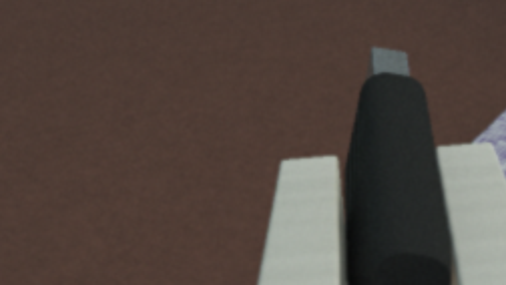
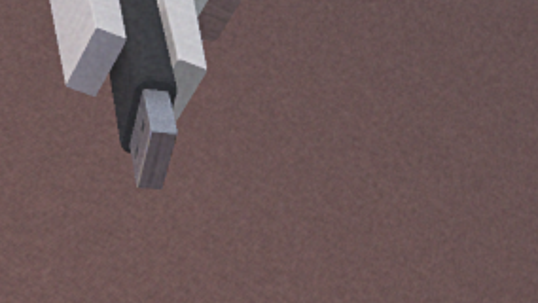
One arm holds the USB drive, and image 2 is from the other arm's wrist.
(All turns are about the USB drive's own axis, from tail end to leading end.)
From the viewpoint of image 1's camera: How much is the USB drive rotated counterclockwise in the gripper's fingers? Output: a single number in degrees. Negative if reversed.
-15
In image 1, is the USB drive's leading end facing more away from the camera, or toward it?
away
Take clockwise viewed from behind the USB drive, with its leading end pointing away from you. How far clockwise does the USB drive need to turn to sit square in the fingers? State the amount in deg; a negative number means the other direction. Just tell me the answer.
-15
